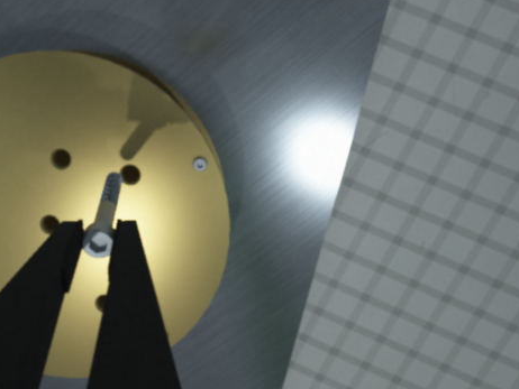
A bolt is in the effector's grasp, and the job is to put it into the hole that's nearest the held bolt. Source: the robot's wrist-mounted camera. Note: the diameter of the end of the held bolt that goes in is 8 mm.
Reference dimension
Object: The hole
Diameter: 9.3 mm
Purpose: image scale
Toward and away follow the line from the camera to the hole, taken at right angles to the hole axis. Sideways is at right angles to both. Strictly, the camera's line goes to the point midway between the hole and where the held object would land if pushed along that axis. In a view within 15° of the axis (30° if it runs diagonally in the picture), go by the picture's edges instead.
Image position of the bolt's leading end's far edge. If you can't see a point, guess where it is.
(110,185)
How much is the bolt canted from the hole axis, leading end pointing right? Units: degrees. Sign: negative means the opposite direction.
-9
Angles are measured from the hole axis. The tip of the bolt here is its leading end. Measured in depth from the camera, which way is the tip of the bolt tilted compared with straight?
Toward the camera
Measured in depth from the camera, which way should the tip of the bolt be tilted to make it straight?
Away from the camera
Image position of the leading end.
(114,179)
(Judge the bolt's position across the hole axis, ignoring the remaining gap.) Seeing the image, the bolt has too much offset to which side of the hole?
The left
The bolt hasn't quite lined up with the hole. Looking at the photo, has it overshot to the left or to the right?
It has overshot to the left.
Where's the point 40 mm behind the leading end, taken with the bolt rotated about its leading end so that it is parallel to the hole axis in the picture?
(91,214)
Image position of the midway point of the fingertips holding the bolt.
(100,229)
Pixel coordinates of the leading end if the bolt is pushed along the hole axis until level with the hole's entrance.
(120,169)
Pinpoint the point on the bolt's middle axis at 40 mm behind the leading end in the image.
(102,229)
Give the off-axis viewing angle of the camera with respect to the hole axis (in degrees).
21 deg
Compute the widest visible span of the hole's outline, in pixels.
18 px
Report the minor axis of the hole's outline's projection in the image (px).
17 px
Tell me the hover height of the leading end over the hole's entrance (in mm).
15.2 mm
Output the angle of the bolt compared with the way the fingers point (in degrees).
0 deg
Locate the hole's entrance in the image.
(130,175)
